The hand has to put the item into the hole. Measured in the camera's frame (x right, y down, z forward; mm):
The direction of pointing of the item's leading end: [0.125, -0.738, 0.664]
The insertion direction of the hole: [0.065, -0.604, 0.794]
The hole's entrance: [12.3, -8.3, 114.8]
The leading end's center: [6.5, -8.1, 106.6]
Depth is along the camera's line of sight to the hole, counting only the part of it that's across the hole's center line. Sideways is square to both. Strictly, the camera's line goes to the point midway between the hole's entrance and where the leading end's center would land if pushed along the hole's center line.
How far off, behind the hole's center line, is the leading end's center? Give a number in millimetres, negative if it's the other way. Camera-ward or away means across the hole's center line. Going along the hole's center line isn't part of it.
-5.1

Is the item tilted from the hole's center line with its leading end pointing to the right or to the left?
right

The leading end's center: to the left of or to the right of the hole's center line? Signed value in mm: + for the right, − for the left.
-5.1

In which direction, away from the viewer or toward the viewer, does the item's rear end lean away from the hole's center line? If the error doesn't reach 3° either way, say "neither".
away
